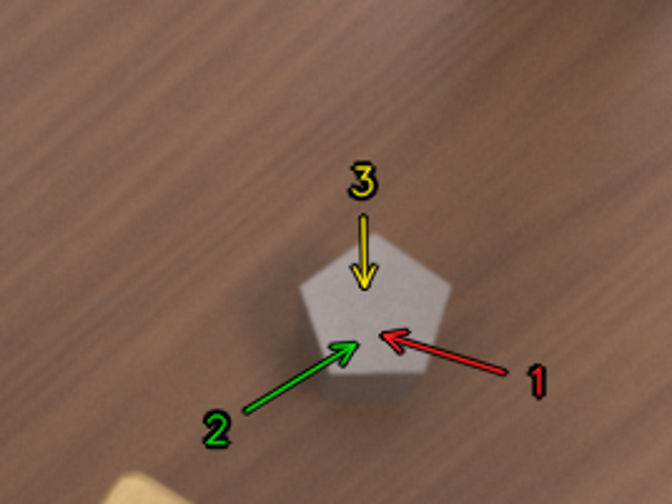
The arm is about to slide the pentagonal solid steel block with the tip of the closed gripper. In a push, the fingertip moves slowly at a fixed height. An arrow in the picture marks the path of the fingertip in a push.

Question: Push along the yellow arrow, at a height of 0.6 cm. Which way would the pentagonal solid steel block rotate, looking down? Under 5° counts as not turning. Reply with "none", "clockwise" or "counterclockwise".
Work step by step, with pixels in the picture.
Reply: The push goes from (363, 217) to (364, 286).
In the picture, it goes mostly down.
The center of mass is at (369, 327). Projected to the push's height, it's at (366, 338).
The push's line passes through the center of mass.
Pushing down, through the center of mass, slides it with almost no turn.
Answer: none
